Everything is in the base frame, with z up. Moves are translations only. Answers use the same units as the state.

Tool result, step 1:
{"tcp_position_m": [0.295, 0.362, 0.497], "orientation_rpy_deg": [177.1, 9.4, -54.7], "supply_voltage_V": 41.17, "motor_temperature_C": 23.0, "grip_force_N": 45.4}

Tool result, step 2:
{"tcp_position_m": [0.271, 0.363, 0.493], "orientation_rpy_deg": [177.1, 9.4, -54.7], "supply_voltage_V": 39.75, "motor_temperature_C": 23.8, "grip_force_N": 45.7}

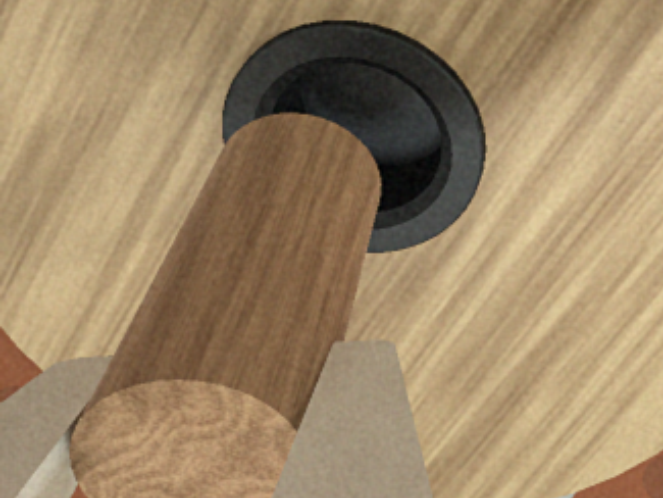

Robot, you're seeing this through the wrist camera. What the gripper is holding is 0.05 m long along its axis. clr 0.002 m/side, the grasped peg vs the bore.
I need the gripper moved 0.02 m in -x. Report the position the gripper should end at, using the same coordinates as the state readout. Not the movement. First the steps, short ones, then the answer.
Now at [0.271, 0.363, 0.493]
Move by [-0.020, 0.000, 0.000]
x: 0.271 - 0.020 = 0.251
y: 0.363 + 0.000 = 0.363
z: 0.493 + 0.000 = 0.493
So: [0.251, 0.363, 0.493]
